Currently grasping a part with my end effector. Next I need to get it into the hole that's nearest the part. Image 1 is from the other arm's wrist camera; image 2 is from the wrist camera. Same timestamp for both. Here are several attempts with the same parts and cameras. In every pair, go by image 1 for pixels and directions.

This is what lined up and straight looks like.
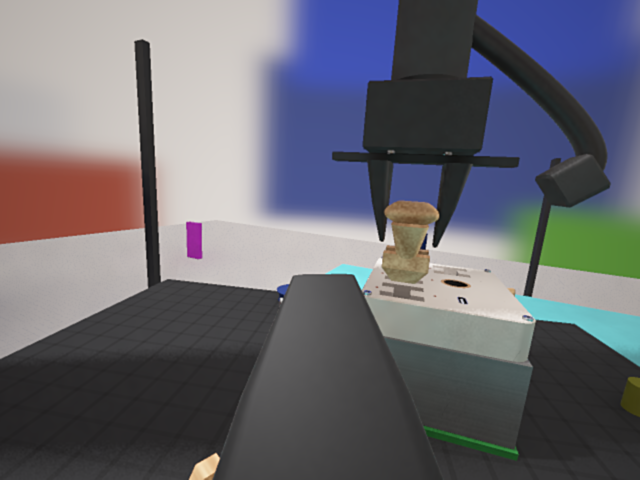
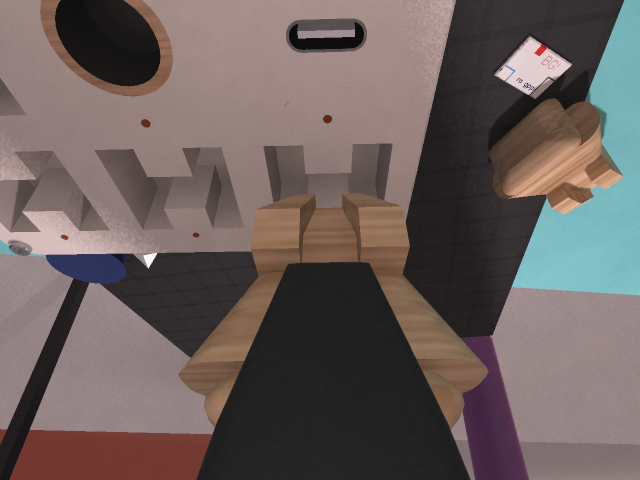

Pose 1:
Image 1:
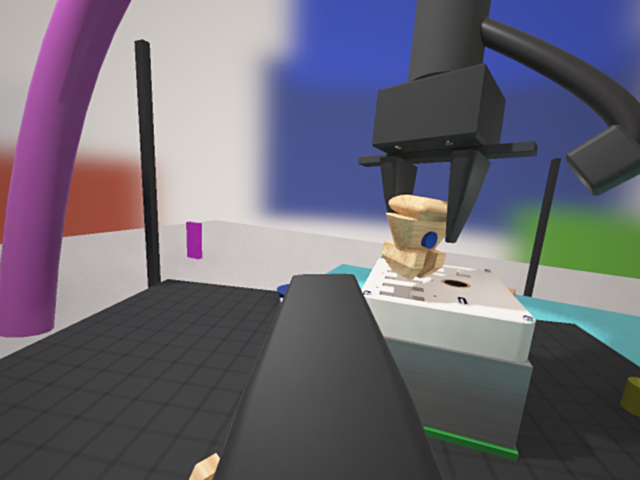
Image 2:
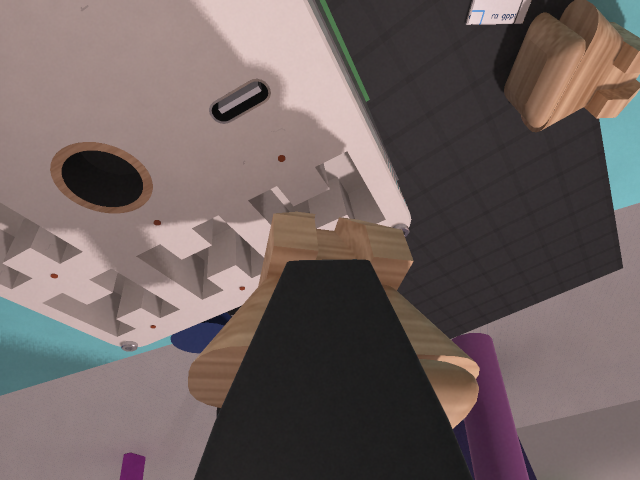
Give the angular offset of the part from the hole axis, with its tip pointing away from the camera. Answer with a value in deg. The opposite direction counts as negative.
0
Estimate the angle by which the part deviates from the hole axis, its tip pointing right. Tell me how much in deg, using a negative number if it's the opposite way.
-6

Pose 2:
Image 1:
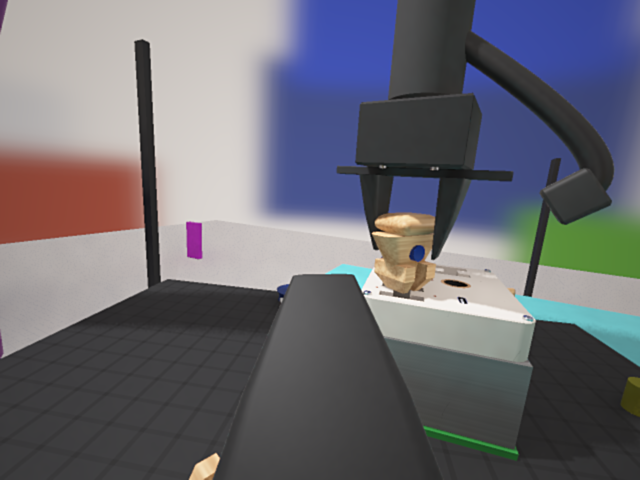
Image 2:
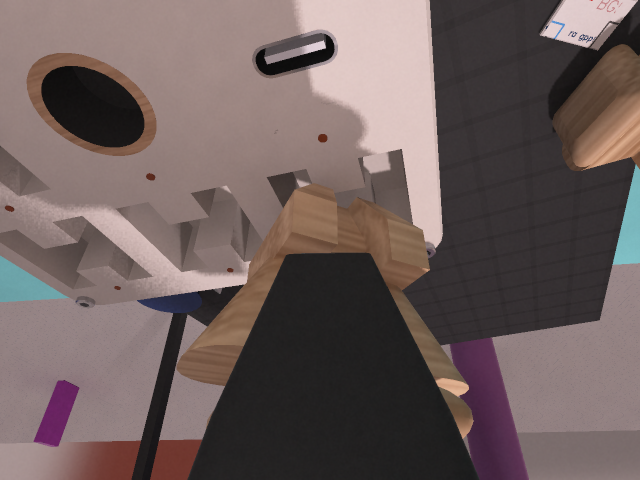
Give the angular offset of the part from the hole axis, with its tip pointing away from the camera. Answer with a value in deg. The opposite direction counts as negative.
-1
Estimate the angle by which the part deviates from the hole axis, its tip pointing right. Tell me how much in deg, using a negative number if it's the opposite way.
2

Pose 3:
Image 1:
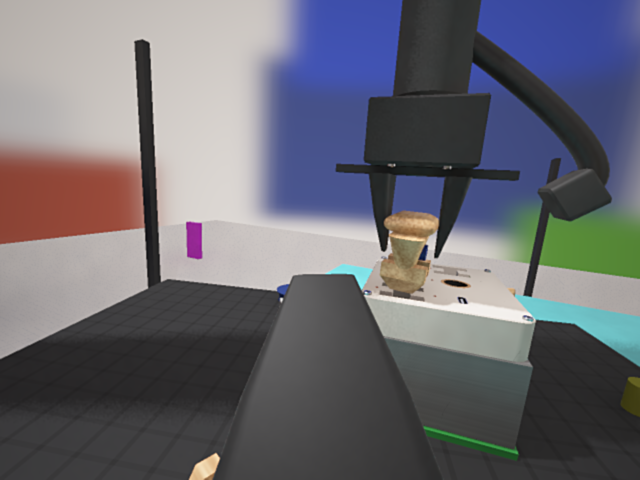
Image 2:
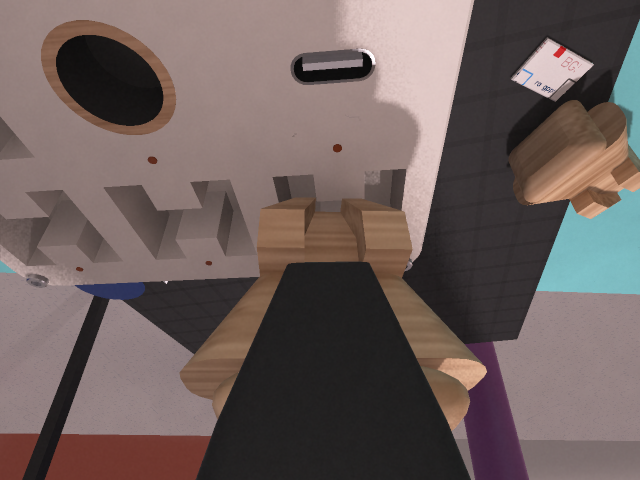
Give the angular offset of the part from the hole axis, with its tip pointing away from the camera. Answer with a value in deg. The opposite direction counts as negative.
1
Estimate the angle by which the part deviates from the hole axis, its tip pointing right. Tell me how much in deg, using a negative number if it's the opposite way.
-2
